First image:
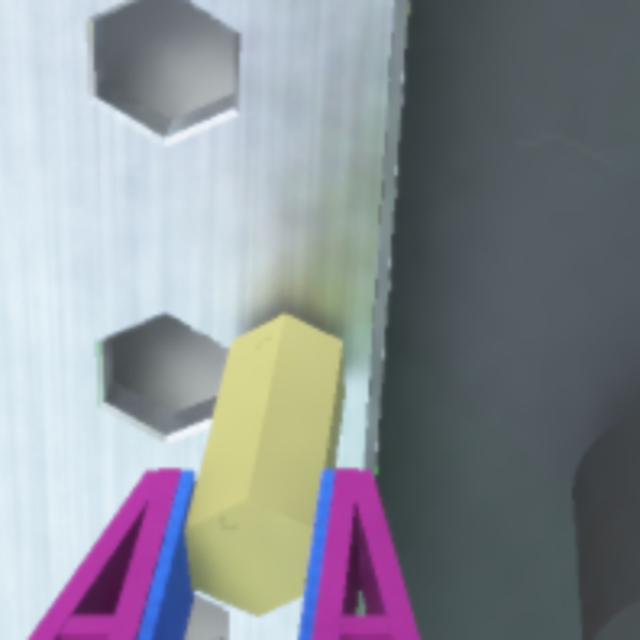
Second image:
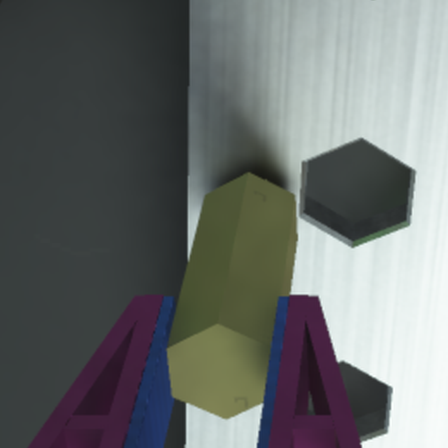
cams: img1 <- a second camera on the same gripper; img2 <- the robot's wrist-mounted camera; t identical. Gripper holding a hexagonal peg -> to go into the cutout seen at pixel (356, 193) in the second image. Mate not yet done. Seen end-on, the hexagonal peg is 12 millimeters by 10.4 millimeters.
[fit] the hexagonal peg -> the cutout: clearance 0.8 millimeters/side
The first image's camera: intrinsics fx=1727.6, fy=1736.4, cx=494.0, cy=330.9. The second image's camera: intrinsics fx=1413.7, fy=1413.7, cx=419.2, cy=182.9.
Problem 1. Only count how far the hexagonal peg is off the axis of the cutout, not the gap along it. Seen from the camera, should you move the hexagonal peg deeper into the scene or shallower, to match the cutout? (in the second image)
Shallower

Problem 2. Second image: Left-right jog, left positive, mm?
-11.7 mm

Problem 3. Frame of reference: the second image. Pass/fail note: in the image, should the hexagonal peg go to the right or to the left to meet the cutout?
To the right

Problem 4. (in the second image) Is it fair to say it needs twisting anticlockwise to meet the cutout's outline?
No

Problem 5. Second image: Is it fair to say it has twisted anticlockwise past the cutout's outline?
Yes
